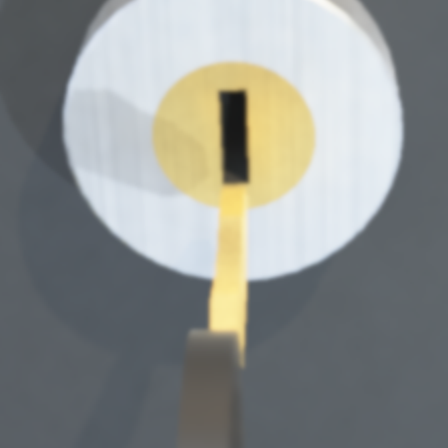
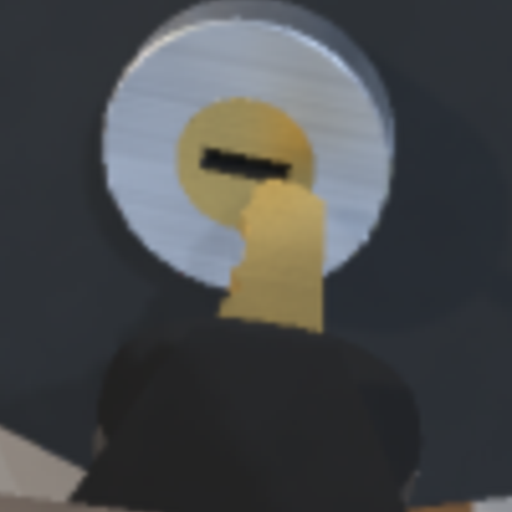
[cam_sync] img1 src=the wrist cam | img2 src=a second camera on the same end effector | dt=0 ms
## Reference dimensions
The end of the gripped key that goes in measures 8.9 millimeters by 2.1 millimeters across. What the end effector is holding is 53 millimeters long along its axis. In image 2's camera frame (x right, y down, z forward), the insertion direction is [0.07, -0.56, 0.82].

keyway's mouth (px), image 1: (234, 137)
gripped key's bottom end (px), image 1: (235, 199)
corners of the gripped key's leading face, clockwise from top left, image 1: (223, 186), (246, 186), (247, 211), (224, 212)
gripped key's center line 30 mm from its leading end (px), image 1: (221, 418)
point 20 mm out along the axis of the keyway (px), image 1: (227, 243)
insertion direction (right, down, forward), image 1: [-0.06, -0.49, 0.87]
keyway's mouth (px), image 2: (245, 166)
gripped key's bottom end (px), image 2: (280, 189)
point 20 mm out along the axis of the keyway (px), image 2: (213, 252)
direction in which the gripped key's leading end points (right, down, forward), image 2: [-0.02, -0.58, 0.81]
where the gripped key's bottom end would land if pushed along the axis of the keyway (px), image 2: (285, 174)
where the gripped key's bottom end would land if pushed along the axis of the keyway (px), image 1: (236, 179)
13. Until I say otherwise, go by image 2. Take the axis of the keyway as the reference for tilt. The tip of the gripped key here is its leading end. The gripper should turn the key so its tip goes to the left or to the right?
So the tip goes to the right.
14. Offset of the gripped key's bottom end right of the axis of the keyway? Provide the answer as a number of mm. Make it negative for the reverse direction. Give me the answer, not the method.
4
